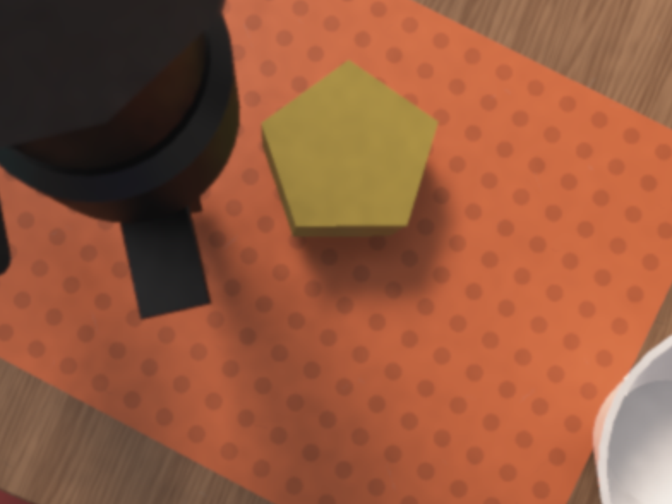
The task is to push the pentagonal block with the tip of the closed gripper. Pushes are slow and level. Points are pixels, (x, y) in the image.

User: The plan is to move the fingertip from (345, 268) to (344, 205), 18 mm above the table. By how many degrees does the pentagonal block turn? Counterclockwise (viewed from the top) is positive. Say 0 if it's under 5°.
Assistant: 0
